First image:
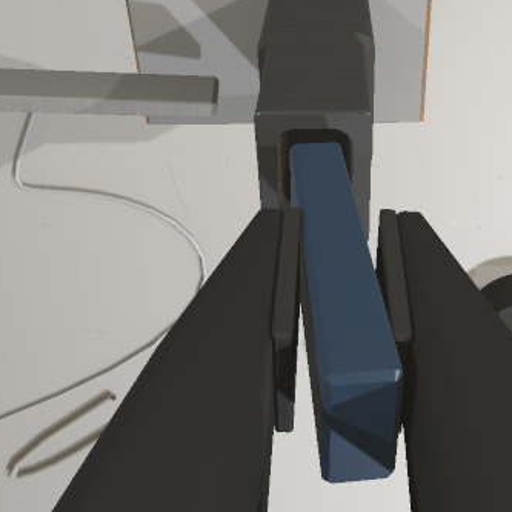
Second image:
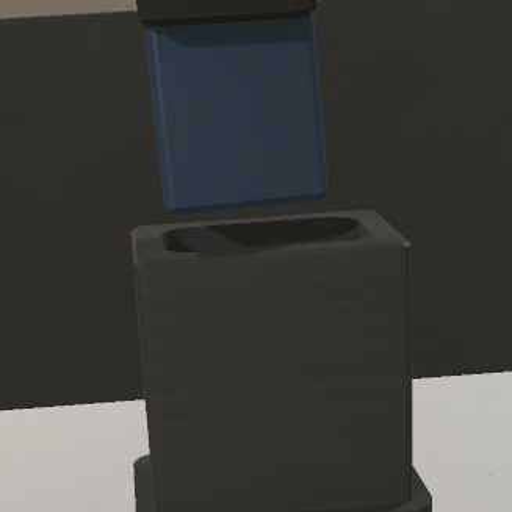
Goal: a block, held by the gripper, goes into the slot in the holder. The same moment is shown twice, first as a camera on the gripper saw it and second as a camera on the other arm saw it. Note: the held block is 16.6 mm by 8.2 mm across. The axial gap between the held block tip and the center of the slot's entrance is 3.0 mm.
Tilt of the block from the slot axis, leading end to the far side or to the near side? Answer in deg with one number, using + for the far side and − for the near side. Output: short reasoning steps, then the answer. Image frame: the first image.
If it were straight, the block would be seen about 35° from end-on
It's seen about 33° from end-on
Its rear end leans 35 - 33 = 2° to the near side, so its leading end points to the far side
Final answer: 2

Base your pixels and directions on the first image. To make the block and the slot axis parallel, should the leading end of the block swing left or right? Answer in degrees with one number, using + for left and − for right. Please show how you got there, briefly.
Leading end at (314, 184)
30 mm back along its center line: (339, 312)
If it were straight, that would be at (309, 320)
The difference has a component of 28.9 px right
At about 7.89 px/mm, that's 28.9 / 7.89 = 3.7 mm
Its rear end leans asin(3.7 / 30) = 7° that way, so its leading end points left
Final answer: -7

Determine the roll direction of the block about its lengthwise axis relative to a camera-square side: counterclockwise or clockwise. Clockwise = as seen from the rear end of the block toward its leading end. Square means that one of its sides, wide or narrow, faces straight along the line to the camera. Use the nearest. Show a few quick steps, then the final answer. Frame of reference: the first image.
Across its leading end, its midline runs from (294, 185) to (334, 183)
Square to the camera, that would run from (295, 188) to (334, 181)
So it's rolled about 9° clockwise
Final answer: clockwise

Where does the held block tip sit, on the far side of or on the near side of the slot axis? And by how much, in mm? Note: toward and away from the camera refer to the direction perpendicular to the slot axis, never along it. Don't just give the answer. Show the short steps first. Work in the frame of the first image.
The first image: leading end at (314, 184), slot at (314, 182)
The second image: leading end at (245, 206), slot at (263, 233)
Let g be the gap along the axis, d the offset away from the first image's camera, and s the offset to the right in the first image
s ≈ 0.0 mm
In the first image it looks 0.3 mm out along the axis: 0.57 g + 0.82 d = 0.3
In the second image it looks 2.9 mm out along the axis: 0.98 g + 0.01 d + 0.2 s = 2.9
Solving: g = 3.0 mm, d = -1.7 mm
Final answer: 1.7 mm to the near side
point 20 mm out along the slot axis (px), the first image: (311, 262)
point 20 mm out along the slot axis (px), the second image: (254, 34)
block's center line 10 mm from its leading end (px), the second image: (235, 107)
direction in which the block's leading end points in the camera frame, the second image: [0.10, 0.97, 0.23]
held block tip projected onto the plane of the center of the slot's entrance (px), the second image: (247, 234)
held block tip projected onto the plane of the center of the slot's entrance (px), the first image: (315, 174)

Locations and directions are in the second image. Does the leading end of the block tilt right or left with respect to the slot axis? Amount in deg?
3° right
